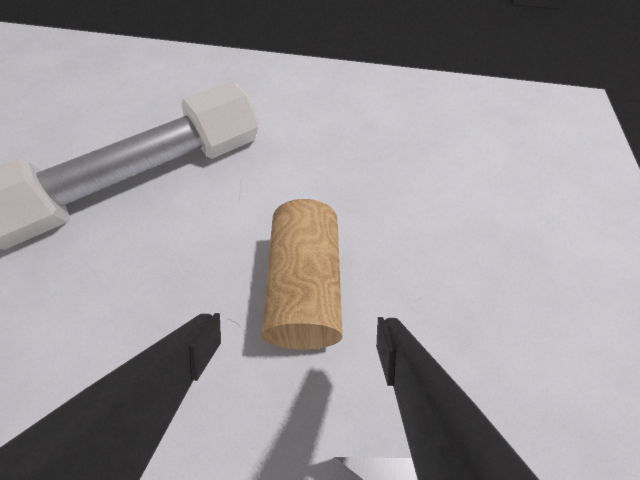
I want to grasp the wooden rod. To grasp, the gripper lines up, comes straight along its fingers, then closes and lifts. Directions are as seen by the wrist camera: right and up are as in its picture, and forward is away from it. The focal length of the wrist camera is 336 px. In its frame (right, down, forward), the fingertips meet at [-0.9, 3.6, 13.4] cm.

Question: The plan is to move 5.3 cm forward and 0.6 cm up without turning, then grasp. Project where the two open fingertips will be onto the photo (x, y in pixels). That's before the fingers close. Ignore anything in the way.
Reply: [248, 291] and [360, 294]

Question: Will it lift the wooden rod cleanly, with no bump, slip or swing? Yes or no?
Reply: Yes

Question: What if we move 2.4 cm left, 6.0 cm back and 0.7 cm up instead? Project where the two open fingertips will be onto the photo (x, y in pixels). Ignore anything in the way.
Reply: [31, 367] and [311, 374]

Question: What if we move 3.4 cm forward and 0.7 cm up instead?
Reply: [240, 297] and [365, 300]
